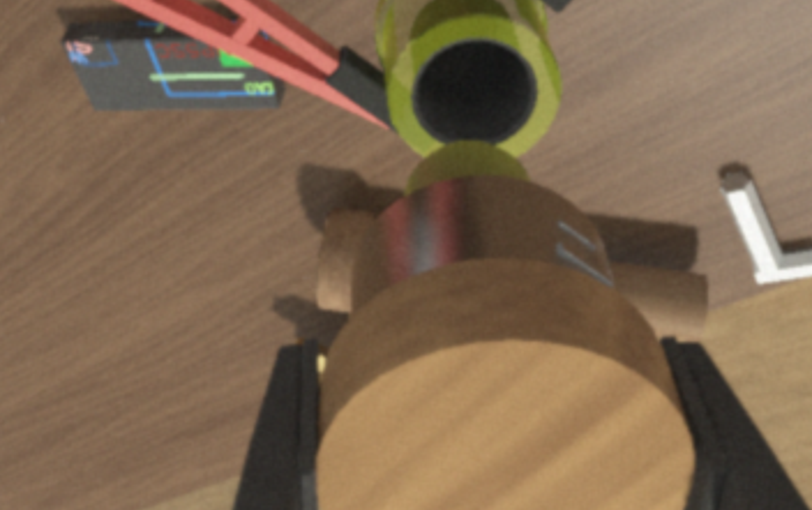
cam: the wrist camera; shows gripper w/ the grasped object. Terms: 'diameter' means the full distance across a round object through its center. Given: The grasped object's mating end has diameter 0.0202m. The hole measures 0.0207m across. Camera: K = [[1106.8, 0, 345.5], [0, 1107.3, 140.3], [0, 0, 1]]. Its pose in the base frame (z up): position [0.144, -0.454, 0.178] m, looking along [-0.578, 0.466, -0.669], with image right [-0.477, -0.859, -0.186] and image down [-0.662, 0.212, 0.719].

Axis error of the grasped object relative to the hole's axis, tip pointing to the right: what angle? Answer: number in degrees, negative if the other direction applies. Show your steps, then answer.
Tip at (467, 186)
50 mm back along its center line: (495, 417)
If it were straight, that would be at (507, 409)
The difference has a component of 13.9 px to the left
At about 8.23 px/mm, that's 13.9 / 8.23 = 1.7 mm
Its tail end leans asin(1.7 / 50) = 2° that way, so its tip points to the right
Answer: +2
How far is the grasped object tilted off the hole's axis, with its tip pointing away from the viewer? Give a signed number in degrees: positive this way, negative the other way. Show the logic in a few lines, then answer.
If it were straight, the grasped object would be seen about 33° from end-on
It's seen about 35° from end-on
Its tail end leans 35 - 33 = 2° away from the viewer, so its tip points toward the viewer
Answer: -2
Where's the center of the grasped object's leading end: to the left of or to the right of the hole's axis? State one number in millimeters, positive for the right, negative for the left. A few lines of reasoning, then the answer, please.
Tip at (467, 186), hole at (474, 95)
Gap along the axis ≈ 24.9 mm
Pushed straight in, it lands at (453, 111)
Its miss has a component of 23.7 px to the left
Scale that way ≈ 5.61 px/mm
Offset = 23.7 / 5.61 = 4.2 mm
Answer: -4.2
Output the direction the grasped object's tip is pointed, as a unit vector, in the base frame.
[-0.15, 0.26, -0.95]
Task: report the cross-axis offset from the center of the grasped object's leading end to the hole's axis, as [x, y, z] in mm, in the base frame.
[1.1, -4.4, -1.6]
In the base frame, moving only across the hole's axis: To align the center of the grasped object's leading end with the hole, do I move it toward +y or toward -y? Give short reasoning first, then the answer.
Move to the right ≈ 4.2 mm, along [-0.27, -0.93, -0.25]
Move away from the viewer ≈ -2.4 mm, along [-0.95, 0.22, 0.23]
y: 4.2 × -0.93 + -2.4 × 0.22 = -4.4 mm
Answer: -y
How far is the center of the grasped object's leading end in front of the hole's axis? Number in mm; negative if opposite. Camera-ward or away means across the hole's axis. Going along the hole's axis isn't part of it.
-2.4
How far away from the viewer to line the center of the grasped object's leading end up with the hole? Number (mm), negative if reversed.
-2.4
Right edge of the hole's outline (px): (531, 83)
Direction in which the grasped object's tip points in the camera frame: [0.02, -0.53, 0.85]
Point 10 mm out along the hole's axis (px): (480, 123)
